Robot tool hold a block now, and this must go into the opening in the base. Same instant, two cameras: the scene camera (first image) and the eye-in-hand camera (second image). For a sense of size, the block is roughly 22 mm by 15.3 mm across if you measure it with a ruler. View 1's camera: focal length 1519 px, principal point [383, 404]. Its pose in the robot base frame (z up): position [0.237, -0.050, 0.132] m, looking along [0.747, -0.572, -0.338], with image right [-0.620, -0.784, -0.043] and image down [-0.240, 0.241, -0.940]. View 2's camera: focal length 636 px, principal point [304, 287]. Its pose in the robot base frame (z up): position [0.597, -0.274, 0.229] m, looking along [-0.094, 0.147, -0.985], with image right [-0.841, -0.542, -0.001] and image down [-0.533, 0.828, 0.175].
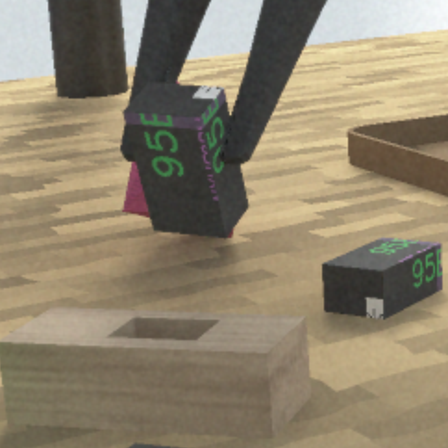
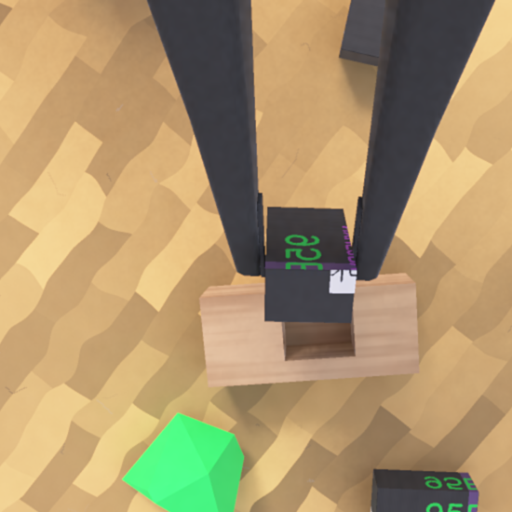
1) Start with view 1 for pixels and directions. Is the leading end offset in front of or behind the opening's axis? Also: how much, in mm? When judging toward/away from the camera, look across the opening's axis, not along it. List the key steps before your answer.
View 1: leading end at [201, 219], opening at [164, 328]
View 2: leading end at [304, 231], opening at [318, 333]
Let g be the gap along the axis, d the offset away from view 1's camera, and s the offset to the right in view 1
s ≈ 12.3 mm
In view 1 it looks 28.5 mm out along the axis: 0.96 g + 0.28 d = 28.5
In view 2 it looks -30.4 mm out along the axis: 0.25 g - 0.9 d - 0.37 s = -30.4
Solving: g = 19.7 mm, d = 34.2 mm
=> 34.2 mm behind
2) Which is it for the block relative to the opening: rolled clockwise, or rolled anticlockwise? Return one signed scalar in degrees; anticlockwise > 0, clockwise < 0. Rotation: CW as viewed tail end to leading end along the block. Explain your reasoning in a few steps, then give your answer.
Across its leading end, its midline runs from [165, 215] to [238, 223]
Matched to the opening, that would run from [164, 218] to [239, 220]
So it's rolled about 6° clockwise
=> -6
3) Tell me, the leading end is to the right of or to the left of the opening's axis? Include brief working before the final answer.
Leading end at [201, 219], opening at [164, 328]
Gap along the axis ≈ 19.7 mm
Pushed straight in, it lands at [207, 289]
Its miss has a component of 46.7 px to the right
Scale that way ≈ 3.79 px/mm
Offset = 46.7 / 3.79 = 12.3 mm
=> right
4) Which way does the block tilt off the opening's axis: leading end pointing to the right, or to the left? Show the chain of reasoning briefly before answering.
Leading end at [201, 219]
30 mm back along its center line: [178, 122]
If it were straight, that would be at [192, 108]
The difference has a component of 15.0 px to the left
At about 3.83 px/mm, that's 15.0 / 3.83 = 3.9 mm
Its tail end leans asin(3.9 / 30) = 7° that way, so its leading end points to the right
=> right
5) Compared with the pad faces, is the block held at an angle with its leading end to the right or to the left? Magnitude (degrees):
3 degrees left
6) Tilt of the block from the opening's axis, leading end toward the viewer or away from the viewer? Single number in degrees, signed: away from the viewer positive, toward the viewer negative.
20
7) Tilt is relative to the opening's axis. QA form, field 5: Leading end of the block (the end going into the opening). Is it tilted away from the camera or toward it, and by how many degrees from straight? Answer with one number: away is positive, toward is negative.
20°
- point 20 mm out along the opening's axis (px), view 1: [156, 251]
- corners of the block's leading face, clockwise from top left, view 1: [177, 200], [249, 207], [226, 239], [153, 231]
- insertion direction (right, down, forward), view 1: [0.04, 0.94, 0.34]
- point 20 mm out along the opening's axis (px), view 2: [319, 349]
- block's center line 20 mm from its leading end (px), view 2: [306, 263]
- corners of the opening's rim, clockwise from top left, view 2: [280, 310], [352, 305], [355, 356], [284, 361]
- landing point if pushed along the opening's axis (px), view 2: [304, 225]
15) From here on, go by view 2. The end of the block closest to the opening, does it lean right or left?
It leans left.
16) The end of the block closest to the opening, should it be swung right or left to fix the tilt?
It should be swung right.
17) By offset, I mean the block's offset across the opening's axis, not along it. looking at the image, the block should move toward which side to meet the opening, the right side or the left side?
the right side
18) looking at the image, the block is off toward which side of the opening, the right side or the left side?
the left side
